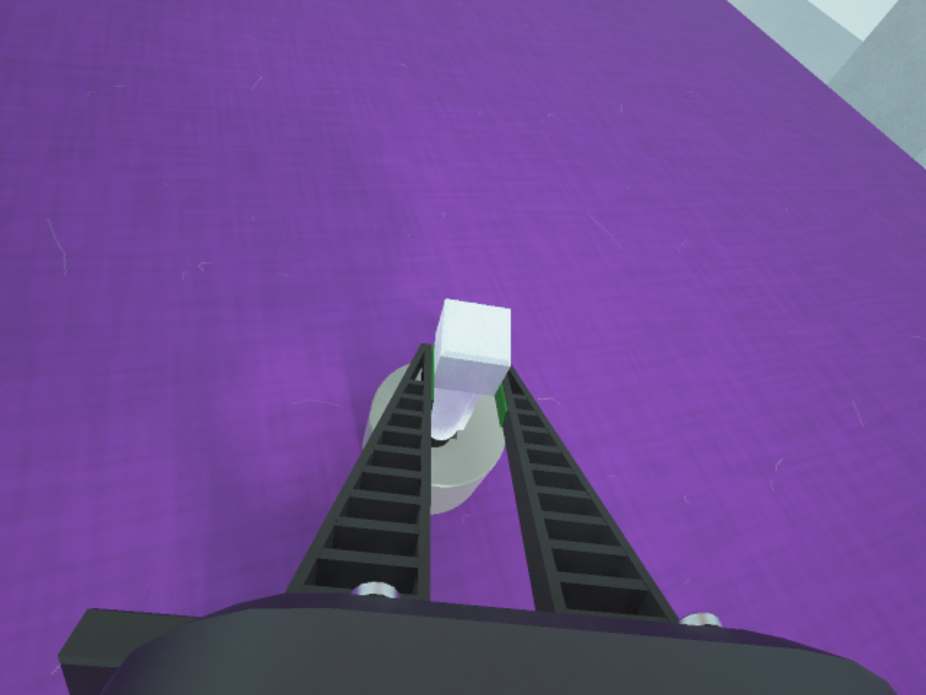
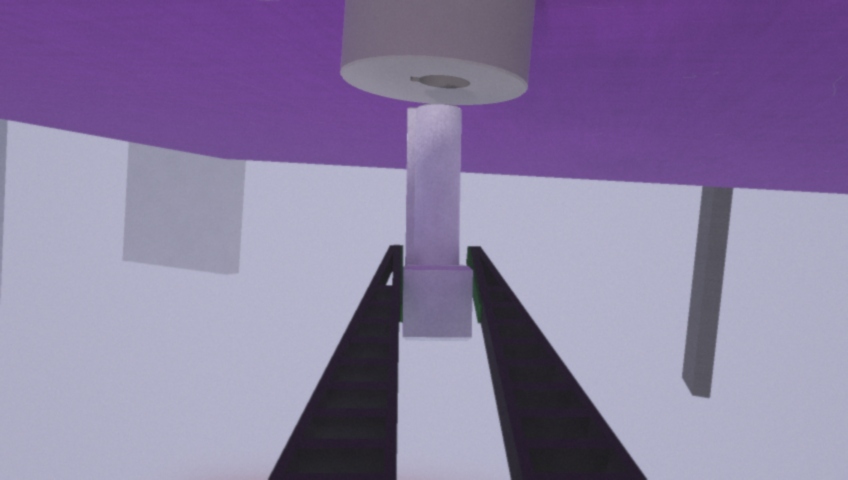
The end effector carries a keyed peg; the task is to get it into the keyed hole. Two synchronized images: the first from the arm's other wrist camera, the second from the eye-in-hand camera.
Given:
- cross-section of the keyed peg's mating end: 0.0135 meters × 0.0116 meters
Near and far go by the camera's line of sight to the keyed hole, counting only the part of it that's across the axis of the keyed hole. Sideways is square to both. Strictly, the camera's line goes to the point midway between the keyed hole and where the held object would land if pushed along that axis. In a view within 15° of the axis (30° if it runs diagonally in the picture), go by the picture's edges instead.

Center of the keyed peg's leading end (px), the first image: x=440, y=423
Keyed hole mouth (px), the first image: x=433, y=429
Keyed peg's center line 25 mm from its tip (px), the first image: x=453, y=389
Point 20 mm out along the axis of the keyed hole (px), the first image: x=446, y=401
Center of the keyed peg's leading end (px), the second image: x=438, y=109
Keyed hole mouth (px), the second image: x=444, y=81
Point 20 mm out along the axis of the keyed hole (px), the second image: x=437, y=161
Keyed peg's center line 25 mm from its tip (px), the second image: x=436, y=208
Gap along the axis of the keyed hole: 7.1 mm
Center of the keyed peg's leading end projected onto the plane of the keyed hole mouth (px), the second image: x=440, y=80
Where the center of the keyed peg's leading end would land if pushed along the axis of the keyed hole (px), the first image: x=435, y=432
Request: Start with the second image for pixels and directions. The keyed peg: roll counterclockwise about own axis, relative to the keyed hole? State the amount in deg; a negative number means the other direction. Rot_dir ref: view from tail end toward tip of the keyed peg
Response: 0
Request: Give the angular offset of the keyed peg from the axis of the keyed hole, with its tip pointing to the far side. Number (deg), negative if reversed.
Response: 4
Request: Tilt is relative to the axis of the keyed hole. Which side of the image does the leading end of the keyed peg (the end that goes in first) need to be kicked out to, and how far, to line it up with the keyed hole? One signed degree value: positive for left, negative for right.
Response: -4°
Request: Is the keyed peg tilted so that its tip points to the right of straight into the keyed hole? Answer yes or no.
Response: no
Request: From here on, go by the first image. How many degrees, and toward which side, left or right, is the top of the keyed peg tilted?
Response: 2 degrees, left
